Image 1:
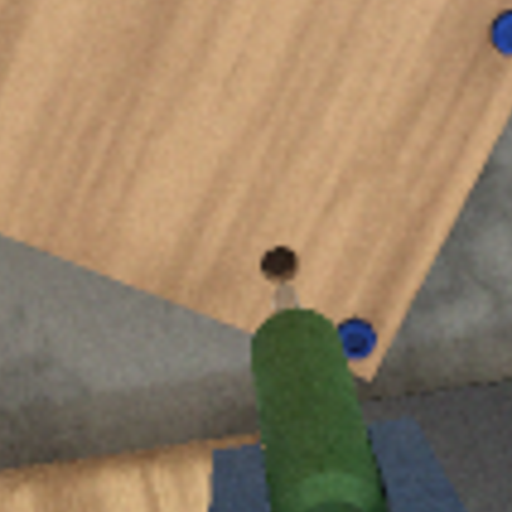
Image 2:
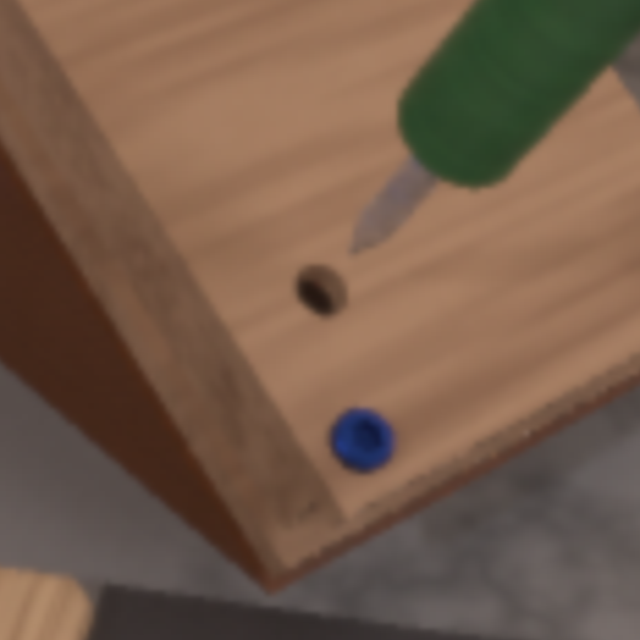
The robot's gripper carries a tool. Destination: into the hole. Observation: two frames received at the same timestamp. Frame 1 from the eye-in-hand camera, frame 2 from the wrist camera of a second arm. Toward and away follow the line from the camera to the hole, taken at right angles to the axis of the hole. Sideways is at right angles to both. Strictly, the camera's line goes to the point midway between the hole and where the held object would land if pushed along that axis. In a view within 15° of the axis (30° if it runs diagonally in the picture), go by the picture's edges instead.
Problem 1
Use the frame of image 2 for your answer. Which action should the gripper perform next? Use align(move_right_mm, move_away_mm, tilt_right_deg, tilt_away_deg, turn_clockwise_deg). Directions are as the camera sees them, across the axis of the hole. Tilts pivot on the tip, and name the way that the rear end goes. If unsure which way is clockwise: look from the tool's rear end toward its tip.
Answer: align(0.2, -0.1, 0, 0, 0)

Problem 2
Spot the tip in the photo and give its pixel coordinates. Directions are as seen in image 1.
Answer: (282, 283)

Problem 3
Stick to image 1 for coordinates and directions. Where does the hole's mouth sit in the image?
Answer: (279, 265)

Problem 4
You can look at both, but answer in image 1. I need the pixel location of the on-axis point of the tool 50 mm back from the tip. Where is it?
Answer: (316, 450)

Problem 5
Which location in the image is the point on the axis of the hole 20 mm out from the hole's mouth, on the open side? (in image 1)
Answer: (291, 318)

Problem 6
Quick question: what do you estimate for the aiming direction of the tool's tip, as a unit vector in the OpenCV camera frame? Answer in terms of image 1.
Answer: [-0.06, -0.33, 0.94]

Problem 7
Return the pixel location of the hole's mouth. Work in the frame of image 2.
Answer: (321, 290)

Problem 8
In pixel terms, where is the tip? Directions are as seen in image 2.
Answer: (351, 253)

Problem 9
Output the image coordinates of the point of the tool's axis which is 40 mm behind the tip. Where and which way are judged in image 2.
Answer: (549, 23)

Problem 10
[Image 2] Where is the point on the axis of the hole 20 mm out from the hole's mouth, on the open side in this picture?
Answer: (408, 192)

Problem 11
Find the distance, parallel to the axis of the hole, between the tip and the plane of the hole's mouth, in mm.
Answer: 7.4 mm

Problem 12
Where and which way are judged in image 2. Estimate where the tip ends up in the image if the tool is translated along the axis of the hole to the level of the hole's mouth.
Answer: (321, 288)

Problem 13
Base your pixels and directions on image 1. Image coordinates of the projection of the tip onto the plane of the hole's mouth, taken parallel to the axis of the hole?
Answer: (278, 264)
